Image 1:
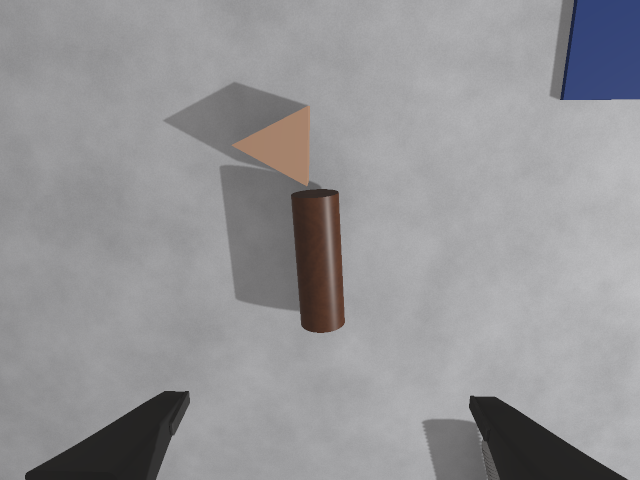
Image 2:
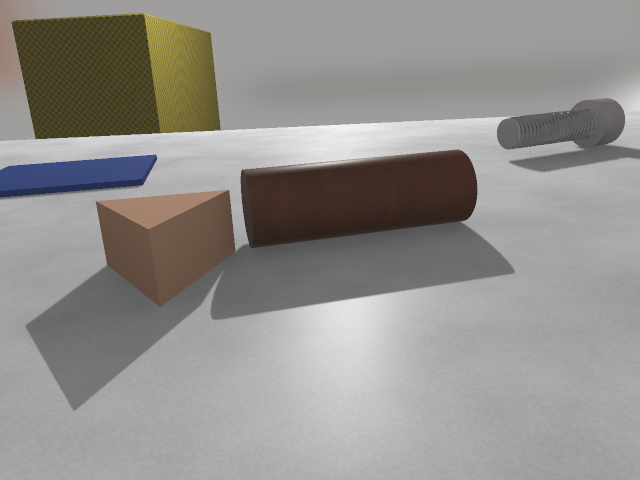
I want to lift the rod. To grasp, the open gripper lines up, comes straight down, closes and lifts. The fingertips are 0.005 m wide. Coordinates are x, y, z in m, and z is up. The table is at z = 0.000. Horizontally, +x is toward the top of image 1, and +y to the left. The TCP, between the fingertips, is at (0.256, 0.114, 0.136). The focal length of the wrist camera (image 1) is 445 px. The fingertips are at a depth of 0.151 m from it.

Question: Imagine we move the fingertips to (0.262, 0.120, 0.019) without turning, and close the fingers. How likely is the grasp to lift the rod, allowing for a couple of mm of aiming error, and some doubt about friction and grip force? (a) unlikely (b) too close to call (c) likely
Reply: b
